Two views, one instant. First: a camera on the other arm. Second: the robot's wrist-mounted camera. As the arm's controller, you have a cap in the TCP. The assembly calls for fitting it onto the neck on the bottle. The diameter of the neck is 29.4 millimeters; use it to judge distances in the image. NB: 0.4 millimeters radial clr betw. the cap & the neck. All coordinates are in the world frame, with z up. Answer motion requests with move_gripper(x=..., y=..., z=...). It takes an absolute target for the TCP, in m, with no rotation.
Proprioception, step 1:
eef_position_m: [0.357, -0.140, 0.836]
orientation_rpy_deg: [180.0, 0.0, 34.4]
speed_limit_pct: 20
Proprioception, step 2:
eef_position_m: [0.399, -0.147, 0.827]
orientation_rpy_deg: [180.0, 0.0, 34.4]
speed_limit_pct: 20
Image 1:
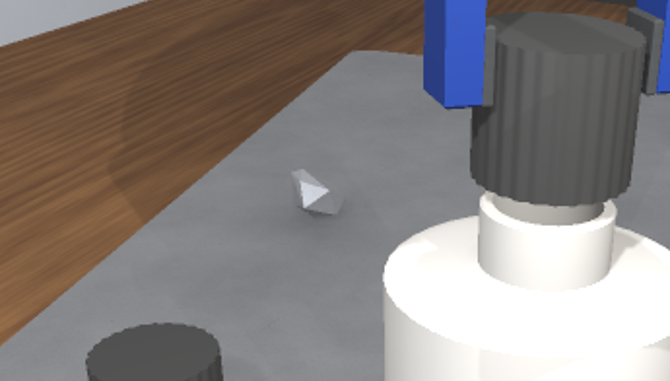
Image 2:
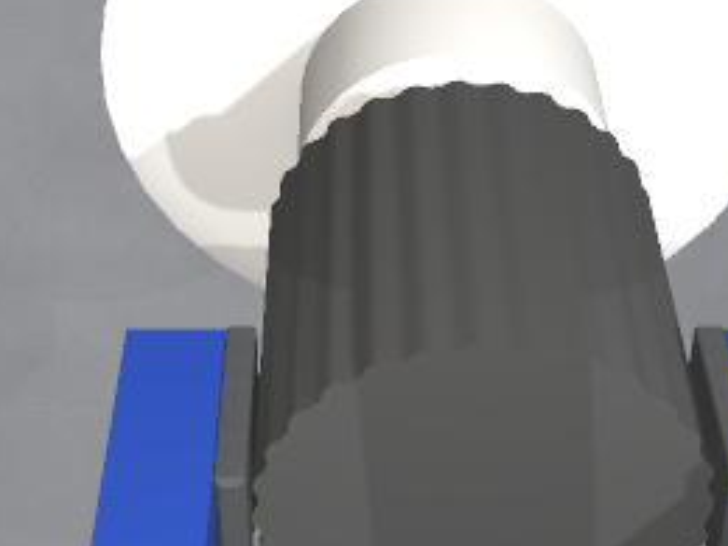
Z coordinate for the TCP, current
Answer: 0.827
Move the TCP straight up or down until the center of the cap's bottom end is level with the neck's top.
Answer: move_gripper(x=0.399, y=-0.147, z=0.821)
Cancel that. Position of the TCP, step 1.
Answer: [0.357, -0.140, 0.836]
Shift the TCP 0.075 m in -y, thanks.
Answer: move_gripper(x=0.399, y=-0.222, z=0.827)
